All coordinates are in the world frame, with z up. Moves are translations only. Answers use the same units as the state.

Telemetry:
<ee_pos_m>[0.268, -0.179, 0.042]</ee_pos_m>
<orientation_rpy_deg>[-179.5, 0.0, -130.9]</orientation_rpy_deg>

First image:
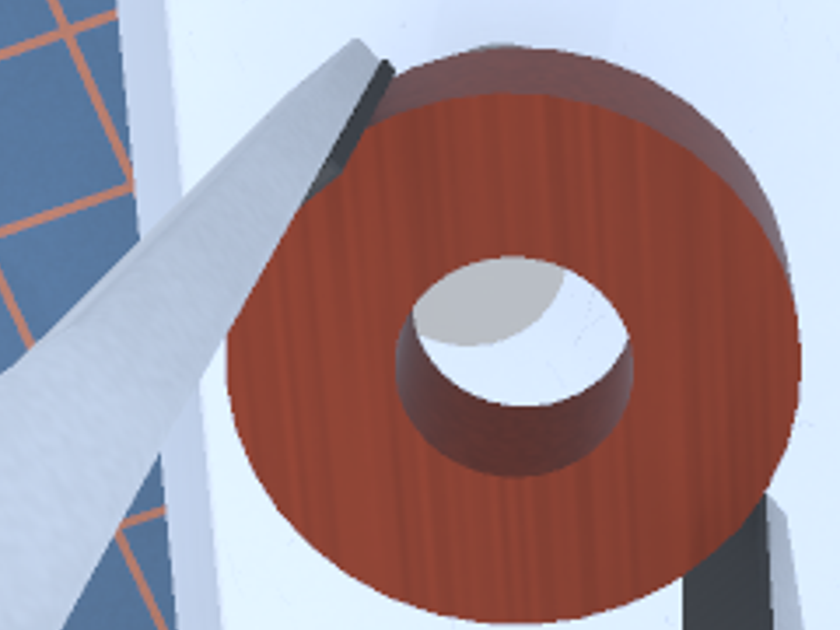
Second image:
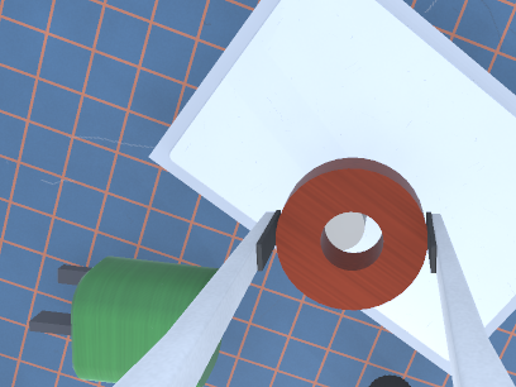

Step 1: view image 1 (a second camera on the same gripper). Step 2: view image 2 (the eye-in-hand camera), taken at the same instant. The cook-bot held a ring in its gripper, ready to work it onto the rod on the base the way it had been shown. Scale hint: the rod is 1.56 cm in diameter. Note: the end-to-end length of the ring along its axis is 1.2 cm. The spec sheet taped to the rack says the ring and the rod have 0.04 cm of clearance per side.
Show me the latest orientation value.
[-179.5, 0.0, -130.9]
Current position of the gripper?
[0.268, -0.179, 0.042]
